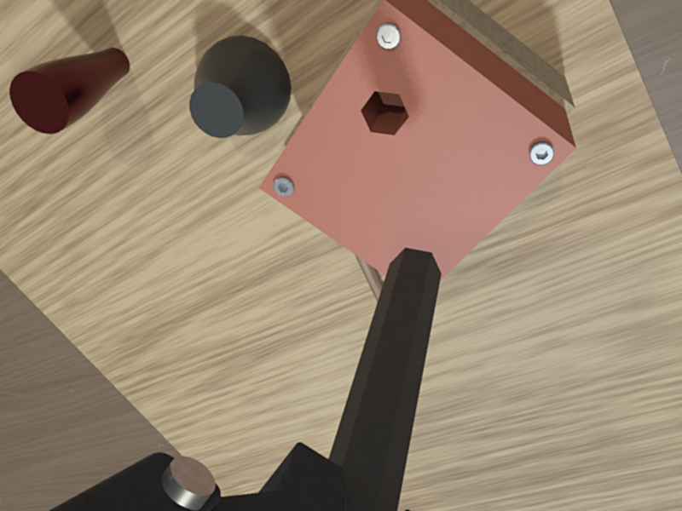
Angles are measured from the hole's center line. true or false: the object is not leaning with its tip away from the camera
true
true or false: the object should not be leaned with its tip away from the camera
false
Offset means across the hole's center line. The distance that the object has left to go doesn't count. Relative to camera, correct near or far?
Near
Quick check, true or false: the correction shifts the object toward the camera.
True
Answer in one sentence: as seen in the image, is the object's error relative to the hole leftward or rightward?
Its error is rightward.
